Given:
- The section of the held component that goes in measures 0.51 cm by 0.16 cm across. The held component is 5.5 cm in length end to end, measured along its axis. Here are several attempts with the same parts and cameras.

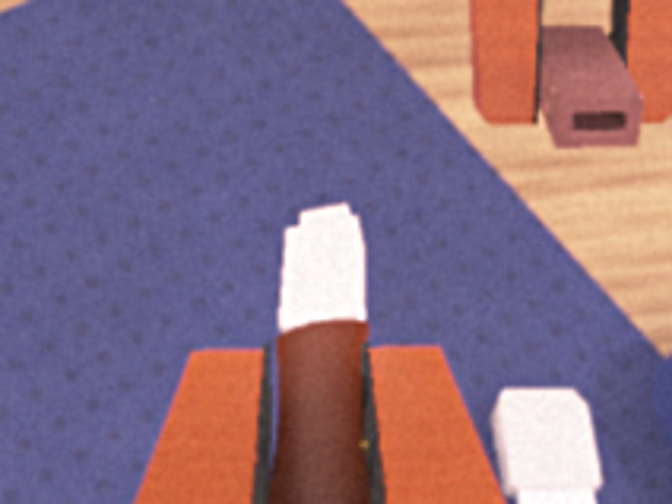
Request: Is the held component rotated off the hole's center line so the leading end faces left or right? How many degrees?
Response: Right, 2°
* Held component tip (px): (325, 214)
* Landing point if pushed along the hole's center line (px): (325, 207)

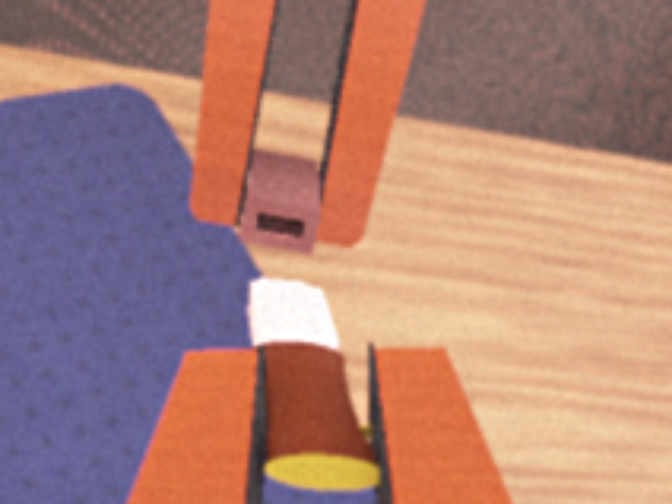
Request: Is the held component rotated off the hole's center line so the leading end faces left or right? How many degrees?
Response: Left, 4°
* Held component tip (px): (281, 287)
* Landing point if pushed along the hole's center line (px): (283, 250)

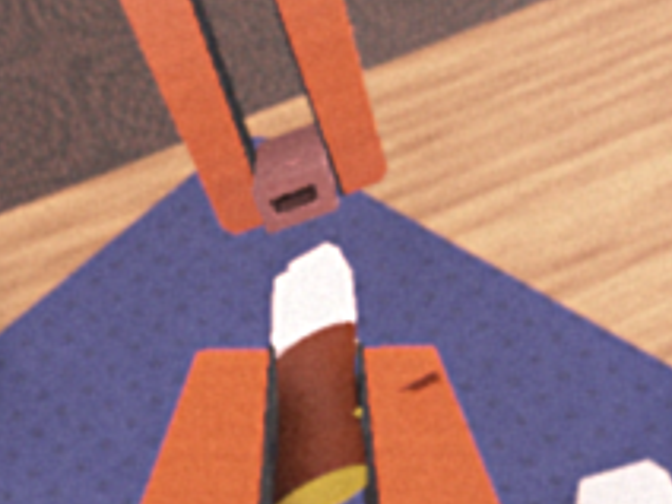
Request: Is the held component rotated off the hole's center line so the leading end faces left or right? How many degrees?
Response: 0°
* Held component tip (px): (312, 259)
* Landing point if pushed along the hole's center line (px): (311, 219)
